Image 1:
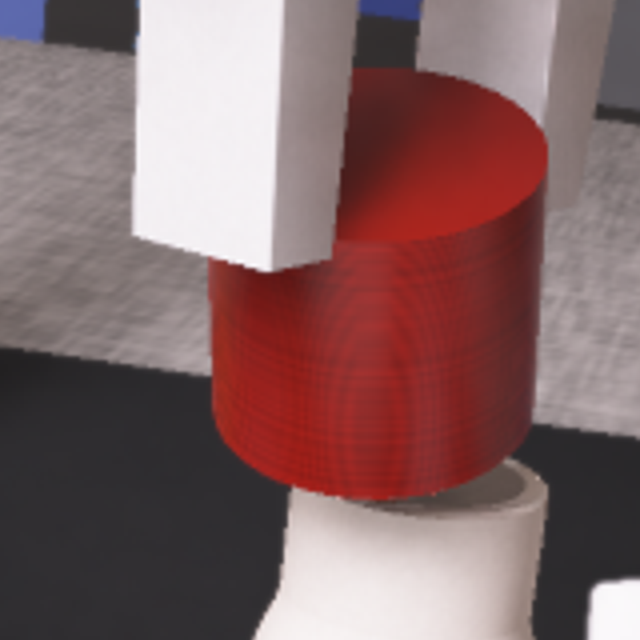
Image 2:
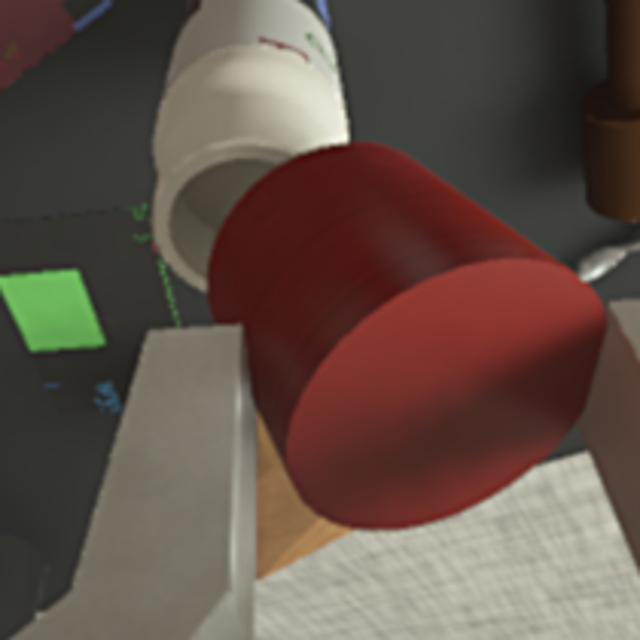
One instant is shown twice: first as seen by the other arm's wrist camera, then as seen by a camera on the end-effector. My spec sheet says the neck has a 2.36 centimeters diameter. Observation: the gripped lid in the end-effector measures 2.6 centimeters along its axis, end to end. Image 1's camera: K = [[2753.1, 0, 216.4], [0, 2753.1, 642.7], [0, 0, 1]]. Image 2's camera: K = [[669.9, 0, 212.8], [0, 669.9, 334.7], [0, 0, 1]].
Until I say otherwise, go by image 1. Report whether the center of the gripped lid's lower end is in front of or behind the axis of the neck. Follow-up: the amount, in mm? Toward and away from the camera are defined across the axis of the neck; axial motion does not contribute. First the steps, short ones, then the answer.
Image 1: leading end at (373, 404), neck at (421, 472)
Image 2: leading end at (328, 265), neck at (246, 229)
Let g be the gap along the axis, d the offset away from image 1's camera, and s the offset to the right in image 1
s ≈ -5.1 mm
In image 1 it looks 5.4 mm out along the axis: 0.96 g + 0.3 d = 5.4
In image 2 it looks 9.2 mm across the axis (right is positive): -0.76 d - 0.65 s = 9.2
Solving: g = 8.0 mm, d = -7.7 mm
Answer: 7.7 mm in front
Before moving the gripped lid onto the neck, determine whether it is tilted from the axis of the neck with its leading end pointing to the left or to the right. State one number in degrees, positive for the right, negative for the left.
5
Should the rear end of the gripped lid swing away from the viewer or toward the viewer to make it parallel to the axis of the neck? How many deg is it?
20 degrees away
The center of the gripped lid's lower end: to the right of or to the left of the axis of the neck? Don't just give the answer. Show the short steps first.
Leading end at (373, 404), neck at (421, 472)
Gap along the axis ≈ 8.1 mm
Pushed straight on, it lands at (362, 491)
Its miss has a component of 56.3 px to the left
Scale that way ≈ 11.01 px/mm
Offset = 56.3 / 11.01 = 5.1 mm
Answer: left
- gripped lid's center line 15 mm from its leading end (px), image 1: (374, 260)
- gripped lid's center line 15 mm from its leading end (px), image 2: (390, 340)
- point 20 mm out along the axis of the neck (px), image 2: (242, 344)
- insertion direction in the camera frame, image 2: [0.06, -0.69, 0.72]
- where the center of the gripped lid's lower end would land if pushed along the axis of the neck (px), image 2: (323, 224)
